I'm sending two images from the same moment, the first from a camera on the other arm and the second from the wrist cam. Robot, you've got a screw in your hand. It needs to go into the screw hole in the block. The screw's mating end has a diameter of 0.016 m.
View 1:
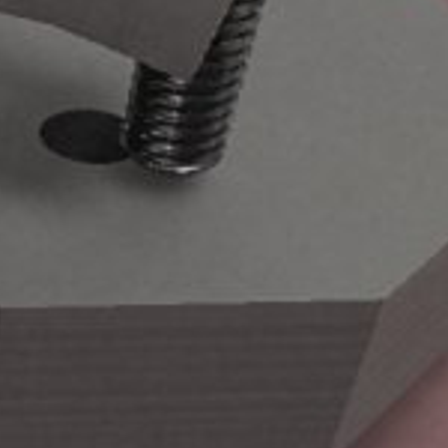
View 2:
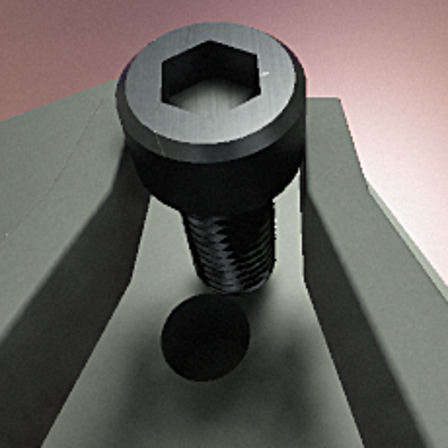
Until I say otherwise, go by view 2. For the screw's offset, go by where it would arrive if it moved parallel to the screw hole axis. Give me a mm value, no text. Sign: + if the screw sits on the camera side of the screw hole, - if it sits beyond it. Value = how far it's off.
-11

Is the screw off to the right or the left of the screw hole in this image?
The right

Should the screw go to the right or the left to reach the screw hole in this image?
The left
